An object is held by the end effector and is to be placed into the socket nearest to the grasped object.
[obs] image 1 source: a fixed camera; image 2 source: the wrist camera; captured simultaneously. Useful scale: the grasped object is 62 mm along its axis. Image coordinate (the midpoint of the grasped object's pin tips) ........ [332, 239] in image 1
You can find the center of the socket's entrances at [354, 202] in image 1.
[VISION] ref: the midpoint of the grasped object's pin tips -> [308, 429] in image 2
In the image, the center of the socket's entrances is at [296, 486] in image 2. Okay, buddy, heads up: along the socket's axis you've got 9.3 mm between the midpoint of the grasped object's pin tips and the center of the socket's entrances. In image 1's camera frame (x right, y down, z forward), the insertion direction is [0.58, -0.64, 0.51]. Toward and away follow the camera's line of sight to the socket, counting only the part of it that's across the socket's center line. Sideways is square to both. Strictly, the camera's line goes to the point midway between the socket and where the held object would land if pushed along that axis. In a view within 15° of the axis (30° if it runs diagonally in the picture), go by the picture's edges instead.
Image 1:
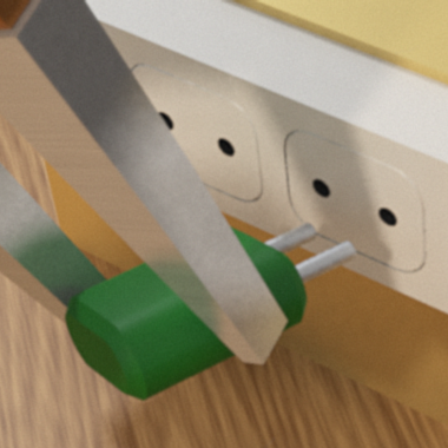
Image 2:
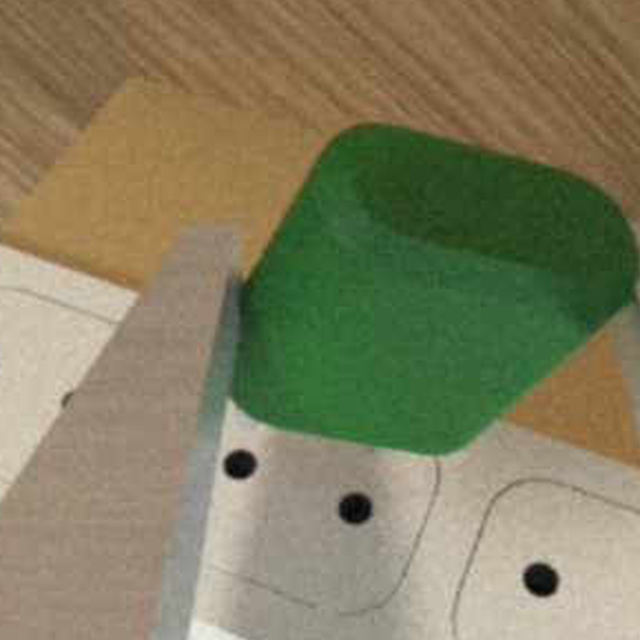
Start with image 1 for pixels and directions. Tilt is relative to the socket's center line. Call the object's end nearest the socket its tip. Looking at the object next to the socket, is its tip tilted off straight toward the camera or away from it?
Its tip is tilted off toward the camera.
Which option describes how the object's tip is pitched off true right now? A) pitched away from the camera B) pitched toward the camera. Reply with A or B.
B
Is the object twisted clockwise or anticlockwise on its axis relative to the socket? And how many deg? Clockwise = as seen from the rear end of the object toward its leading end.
22 degrees anticlockwise
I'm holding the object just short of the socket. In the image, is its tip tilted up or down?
Down
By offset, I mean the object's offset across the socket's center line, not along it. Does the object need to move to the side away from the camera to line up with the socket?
No
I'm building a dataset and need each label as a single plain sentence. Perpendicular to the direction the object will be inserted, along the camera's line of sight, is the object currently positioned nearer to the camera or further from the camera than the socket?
It is positioned further from the camera.
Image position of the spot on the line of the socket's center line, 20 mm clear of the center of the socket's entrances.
[303, 252]
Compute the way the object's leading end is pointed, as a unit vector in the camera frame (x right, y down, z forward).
[0.83, -0.44, 0.33]
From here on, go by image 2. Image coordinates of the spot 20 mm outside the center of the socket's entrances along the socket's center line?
[293, 413]
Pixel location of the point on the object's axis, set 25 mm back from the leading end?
[369, 356]
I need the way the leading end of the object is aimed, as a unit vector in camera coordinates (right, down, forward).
[-0.36, 0.55, 0.75]
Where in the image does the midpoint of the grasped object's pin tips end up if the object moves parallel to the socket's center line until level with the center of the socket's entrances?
[309, 462]
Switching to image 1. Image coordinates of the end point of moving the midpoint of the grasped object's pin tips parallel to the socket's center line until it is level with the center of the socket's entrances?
[355, 216]
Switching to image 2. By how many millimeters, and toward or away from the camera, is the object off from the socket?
4 mm away from the camera.
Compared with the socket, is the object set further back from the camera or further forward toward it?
Further back
